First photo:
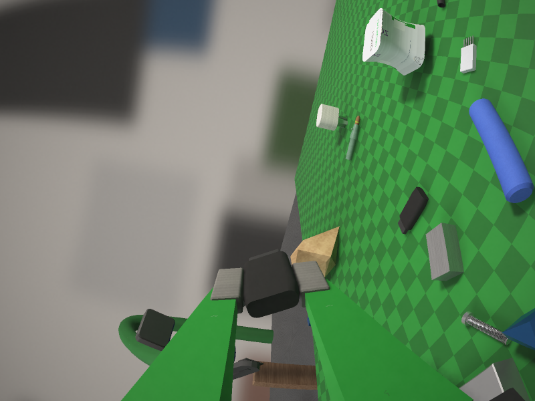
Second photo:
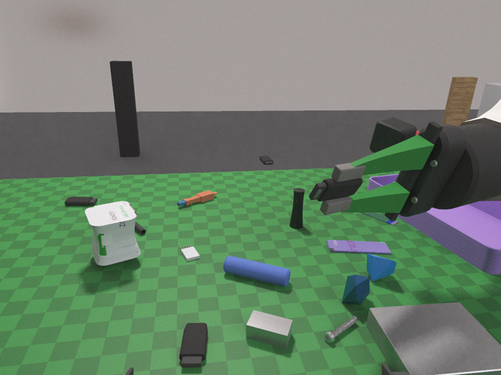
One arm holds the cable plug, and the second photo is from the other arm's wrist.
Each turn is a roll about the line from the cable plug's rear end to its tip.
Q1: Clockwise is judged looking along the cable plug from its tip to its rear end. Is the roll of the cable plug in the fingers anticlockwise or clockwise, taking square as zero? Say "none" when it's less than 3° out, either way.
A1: Clockwise
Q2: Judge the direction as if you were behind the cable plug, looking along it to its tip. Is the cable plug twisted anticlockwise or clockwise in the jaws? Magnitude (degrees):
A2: Anticlockwise, 13°
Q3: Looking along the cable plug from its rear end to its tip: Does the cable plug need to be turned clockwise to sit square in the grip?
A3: Yes
